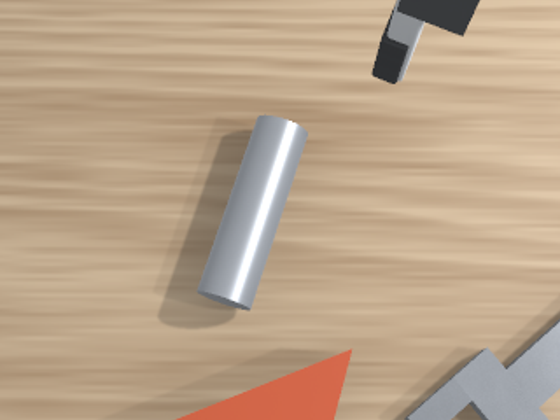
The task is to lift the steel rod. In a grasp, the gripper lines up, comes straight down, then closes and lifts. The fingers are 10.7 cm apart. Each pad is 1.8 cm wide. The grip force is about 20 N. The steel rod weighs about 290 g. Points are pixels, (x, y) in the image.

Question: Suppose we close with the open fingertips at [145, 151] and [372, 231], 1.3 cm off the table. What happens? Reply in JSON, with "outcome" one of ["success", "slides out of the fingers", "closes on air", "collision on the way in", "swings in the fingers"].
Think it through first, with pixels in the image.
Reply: Way in: clear.
The fingers overlap it by 1.1 cm from their tips.
Width at the pads: 2.3 cm
Once gripped, the pads press on it about 5° from head-on.
Weight: about 290 g
Center of mass: [254, 210], 0.9 cm horizontally from the middle of where it's gripped
The pads can hold that.
Answer: {"outcome": "success"}
